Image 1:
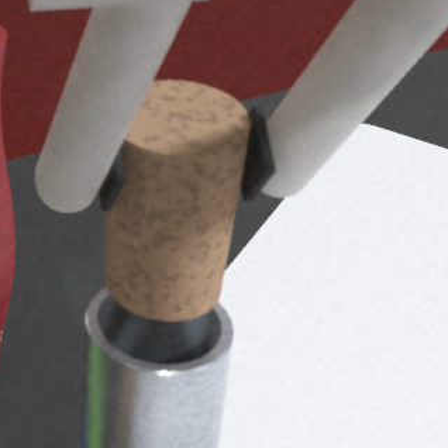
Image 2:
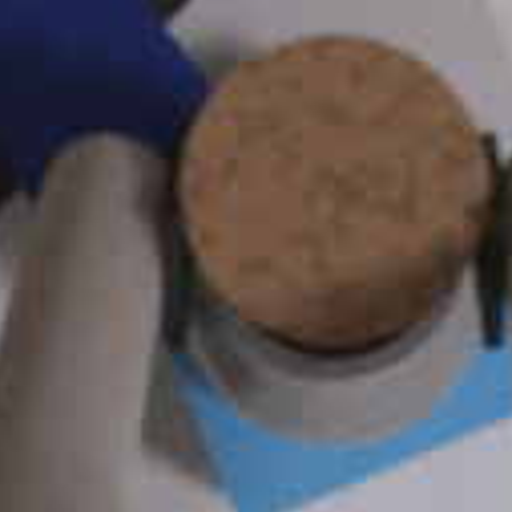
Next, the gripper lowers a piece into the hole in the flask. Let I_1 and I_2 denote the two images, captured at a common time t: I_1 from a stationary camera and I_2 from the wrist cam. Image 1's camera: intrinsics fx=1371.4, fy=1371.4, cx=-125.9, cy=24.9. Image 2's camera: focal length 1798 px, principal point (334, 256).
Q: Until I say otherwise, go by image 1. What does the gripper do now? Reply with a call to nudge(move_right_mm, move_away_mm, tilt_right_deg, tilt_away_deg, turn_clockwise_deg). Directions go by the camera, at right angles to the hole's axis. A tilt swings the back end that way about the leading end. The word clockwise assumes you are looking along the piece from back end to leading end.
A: nudge(0.0, -0.1, 0, 0, 0)
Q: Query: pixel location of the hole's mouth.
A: (159, 321)
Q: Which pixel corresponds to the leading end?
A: (162, 282)
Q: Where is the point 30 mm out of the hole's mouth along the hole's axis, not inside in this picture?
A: (172, 182)
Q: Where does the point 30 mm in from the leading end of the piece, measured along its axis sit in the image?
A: (176, 138)
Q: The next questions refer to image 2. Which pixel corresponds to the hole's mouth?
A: (333, 247)
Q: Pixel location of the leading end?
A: (334, 237)
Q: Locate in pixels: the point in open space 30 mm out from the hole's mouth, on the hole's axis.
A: (333, 210)
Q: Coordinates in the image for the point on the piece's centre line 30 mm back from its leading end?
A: (334, 194)
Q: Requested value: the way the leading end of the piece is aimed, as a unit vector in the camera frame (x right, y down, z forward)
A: [0.00, 0.09, 1.00]
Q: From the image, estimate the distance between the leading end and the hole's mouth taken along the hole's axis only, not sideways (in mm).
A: 9 mm
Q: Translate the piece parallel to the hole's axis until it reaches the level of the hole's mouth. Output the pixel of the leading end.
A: (334, 246)
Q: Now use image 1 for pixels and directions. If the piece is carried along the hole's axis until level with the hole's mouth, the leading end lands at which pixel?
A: (159, 321)
